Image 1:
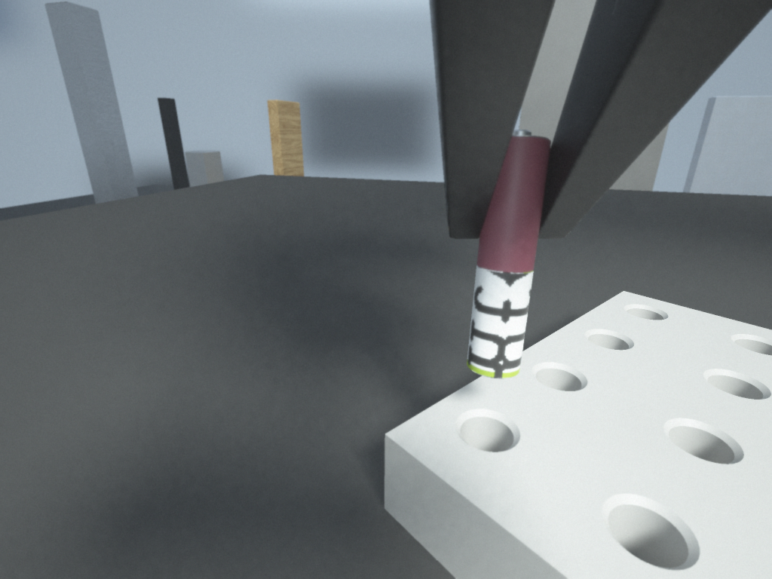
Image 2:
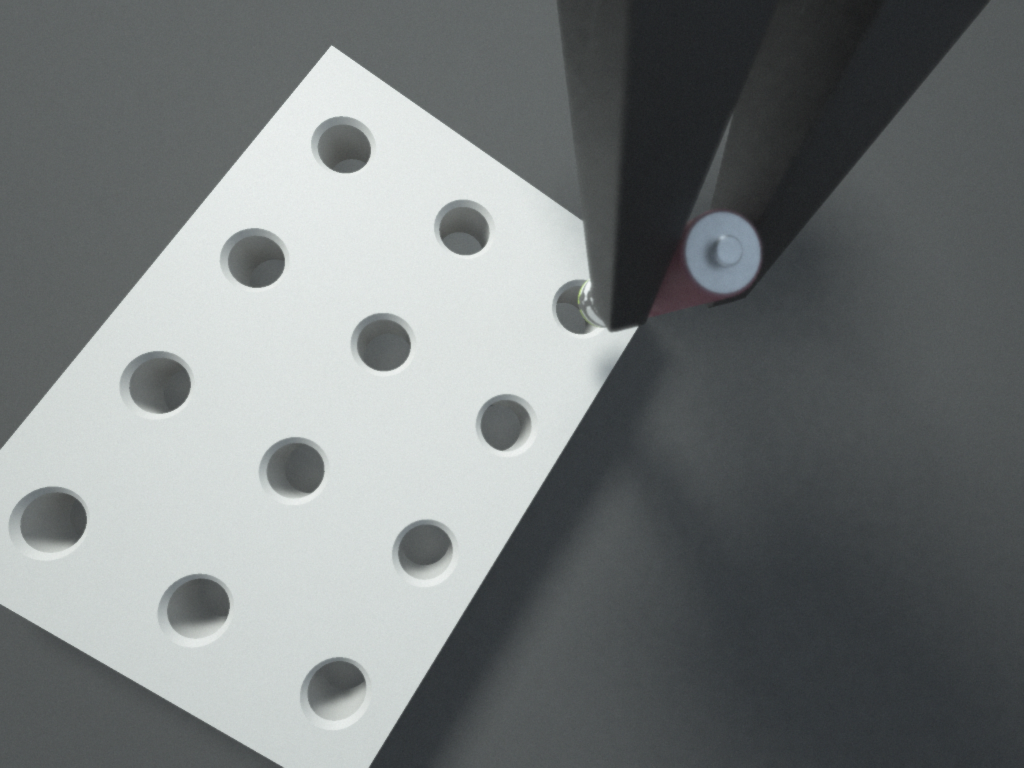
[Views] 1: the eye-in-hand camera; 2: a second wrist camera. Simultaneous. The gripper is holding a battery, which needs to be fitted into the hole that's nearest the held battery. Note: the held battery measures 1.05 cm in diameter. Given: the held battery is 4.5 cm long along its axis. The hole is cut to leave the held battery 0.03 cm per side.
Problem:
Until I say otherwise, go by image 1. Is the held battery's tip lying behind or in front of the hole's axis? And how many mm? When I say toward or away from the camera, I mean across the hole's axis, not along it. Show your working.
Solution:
Image 1: tip at (492, 368), hole at (487, 429)
Image 2: tip at (603, 301), hole at (581, 308)
Let g be the gap along the axis, d the offset away from image 1's camera, and s the offset to the right in image 1
s ≈ -0.5 mm
In image 1 it looks 11.9 mm out along the axis: 0.78 g + 0.63 d = 11.9
In image 2 it looks 4.0 mm out along the axis: 0.37 g - 0.64 d - 0.67 s = 4.0
Solving: g = 13.6 mm, d = 2.1 mm
Answer: behind, 2.1 mm
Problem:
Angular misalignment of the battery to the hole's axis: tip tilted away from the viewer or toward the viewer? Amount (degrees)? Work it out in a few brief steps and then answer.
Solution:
If it were straight, the battery would be seen about 59° from end-on
It's seen about 67° from end-on
Its tail end leans 67 - 59 = 8° away from the viewer, so its tip points toward the viewer
Answer: toward, 8°
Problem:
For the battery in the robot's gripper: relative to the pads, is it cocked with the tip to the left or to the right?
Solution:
left
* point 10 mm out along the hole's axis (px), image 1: (492, 389)
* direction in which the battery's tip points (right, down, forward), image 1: [-0.04, 0.97, 0.26]
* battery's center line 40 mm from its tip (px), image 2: (706, 259)
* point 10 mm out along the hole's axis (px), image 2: (595, 296)
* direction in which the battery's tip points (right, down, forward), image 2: [-0.16, -0.04, 0.99]
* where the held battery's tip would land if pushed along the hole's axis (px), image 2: (583, 318)
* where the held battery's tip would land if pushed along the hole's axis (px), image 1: (485, 422)
